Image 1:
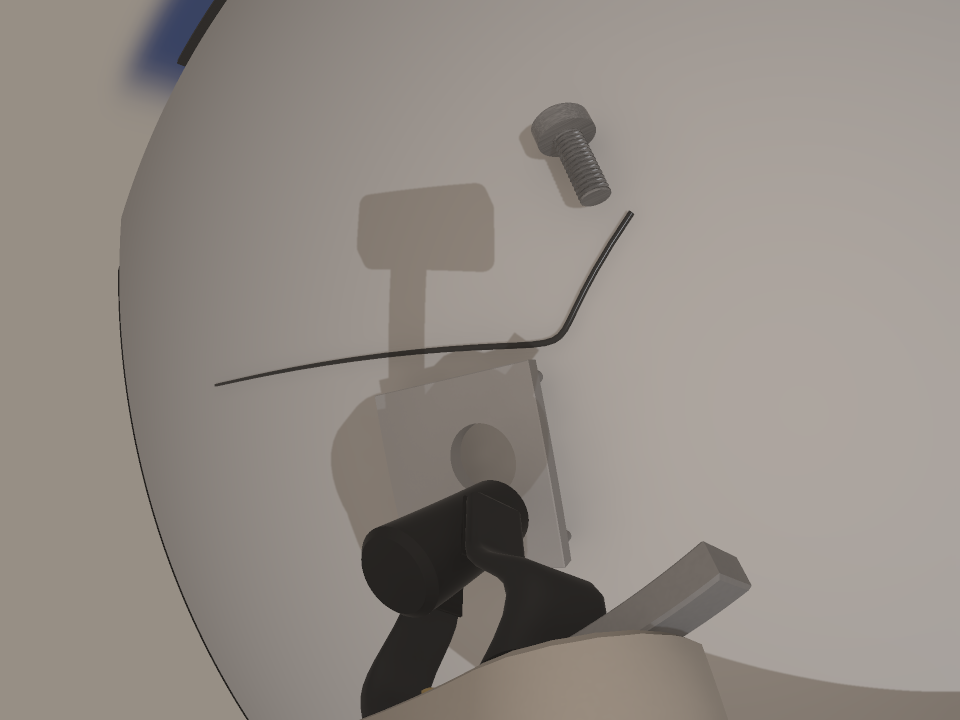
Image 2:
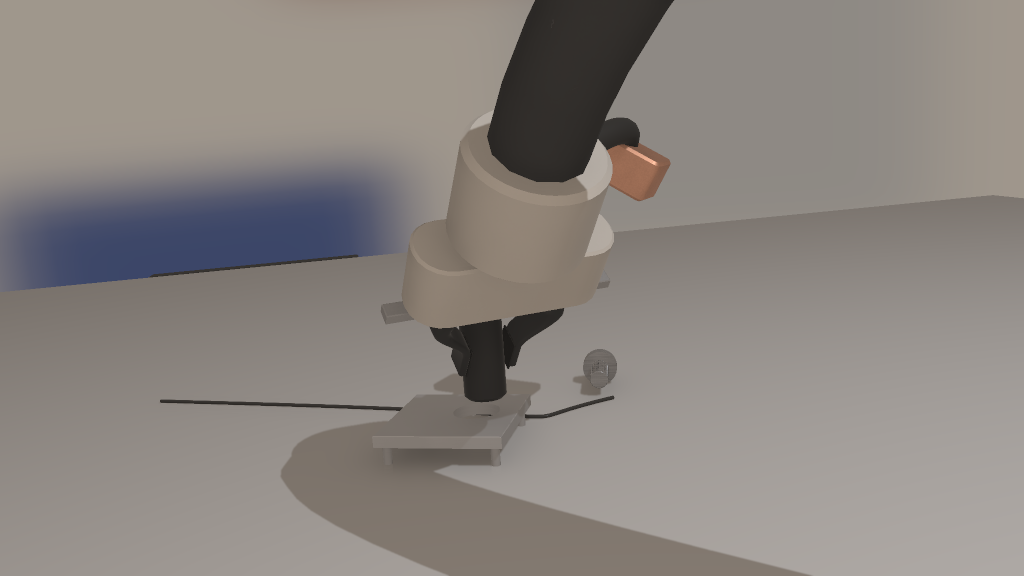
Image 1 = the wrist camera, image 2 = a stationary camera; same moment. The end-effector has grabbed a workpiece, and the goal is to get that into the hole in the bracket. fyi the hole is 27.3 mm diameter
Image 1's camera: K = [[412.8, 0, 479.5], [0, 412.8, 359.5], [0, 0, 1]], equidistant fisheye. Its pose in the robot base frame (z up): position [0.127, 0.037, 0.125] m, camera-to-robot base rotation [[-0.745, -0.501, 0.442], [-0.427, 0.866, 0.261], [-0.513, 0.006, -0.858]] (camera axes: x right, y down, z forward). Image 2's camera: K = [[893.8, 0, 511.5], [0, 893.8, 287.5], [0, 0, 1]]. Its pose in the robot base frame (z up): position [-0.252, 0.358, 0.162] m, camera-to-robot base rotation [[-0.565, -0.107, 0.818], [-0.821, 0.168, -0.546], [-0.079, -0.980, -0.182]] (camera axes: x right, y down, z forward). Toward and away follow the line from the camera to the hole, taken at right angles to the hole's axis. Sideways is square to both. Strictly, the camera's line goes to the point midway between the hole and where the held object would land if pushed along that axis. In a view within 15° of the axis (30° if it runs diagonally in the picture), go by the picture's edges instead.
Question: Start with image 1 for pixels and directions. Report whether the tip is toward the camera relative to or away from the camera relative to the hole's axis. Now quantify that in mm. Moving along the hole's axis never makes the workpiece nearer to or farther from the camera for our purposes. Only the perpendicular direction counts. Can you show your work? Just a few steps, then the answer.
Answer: Image 1: tip at [497, 513], hole at [481, 460]
Image 2: tip at [485, 396], hole at [476, 410]
Let g be the gap along the axis, d the offset away from image 1's camera, and s the offset downward in image 1
s ≈ 18.5 mm
In image 1 it looks 1.9 mm out along the axis: 0.55 g + 0.83 d - 0.09 s = 1.9
In image 2 it looks 7.2 mm out along the axis: 0.95 g - 0.02 d - 0.31 s = 7.2
Solving: g = 13.5 mm, d = -4.7 mm
Answer: toward, 4.7 mm
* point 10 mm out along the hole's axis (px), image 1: [466, 466]
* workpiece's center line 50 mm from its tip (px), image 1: [392, 576]
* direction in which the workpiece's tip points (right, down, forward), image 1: [0.51, 0.01, 0.86]
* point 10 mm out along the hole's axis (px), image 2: [475, 394]
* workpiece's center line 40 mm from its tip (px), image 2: [480, 326]
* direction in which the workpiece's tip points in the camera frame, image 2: [0.07, 0.98, 0.17]
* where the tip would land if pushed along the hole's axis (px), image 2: [487, 420]
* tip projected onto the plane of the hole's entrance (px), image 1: [516, 501]
